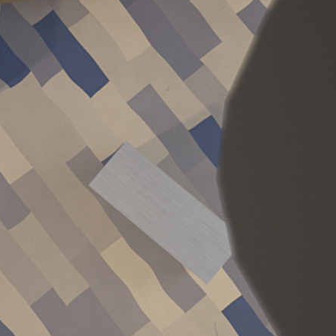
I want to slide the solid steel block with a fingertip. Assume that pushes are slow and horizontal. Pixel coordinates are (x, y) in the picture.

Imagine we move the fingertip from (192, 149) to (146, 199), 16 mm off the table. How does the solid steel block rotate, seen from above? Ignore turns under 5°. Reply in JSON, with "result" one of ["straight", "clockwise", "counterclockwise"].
{"result": "counterclockwise"}
